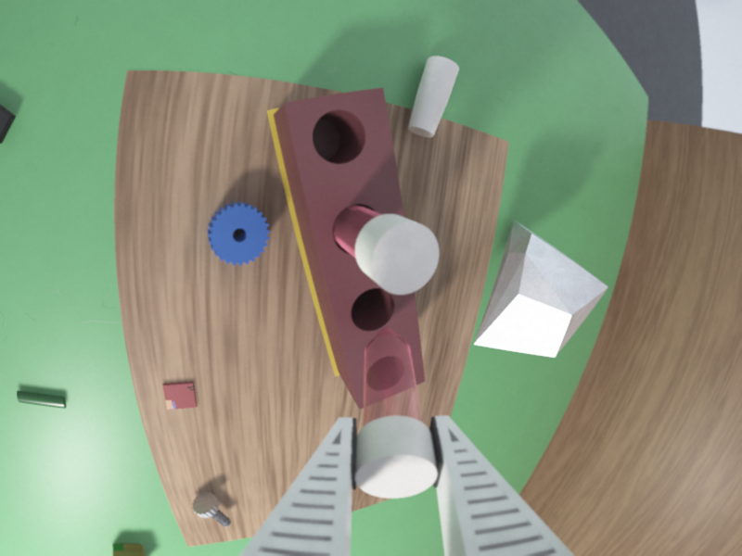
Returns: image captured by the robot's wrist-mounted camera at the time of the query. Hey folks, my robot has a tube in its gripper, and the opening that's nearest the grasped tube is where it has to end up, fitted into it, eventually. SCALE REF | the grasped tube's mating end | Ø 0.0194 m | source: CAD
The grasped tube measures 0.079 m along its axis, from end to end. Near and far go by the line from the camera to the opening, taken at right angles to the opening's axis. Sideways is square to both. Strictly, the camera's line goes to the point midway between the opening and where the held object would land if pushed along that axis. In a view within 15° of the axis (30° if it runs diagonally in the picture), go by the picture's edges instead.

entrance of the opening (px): (373, 310)
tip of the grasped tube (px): (385, 331)
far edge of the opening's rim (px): (385, 324)
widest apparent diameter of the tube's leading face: 11 px
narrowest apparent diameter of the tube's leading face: 9 px
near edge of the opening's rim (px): (359, 295)
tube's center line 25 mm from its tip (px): (388, 364)
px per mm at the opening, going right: 2.2
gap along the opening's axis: 6 mm
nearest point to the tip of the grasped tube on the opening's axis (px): (378, 316)
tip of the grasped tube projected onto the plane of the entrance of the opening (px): (380, 325)
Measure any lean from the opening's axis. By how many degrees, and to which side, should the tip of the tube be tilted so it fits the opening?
19.2° to the left
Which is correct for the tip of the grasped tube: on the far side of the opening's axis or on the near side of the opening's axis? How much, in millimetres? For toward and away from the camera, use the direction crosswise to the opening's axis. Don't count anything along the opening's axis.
far side, 9 mm
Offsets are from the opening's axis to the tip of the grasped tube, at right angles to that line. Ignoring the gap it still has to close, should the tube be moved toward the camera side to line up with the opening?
Yes
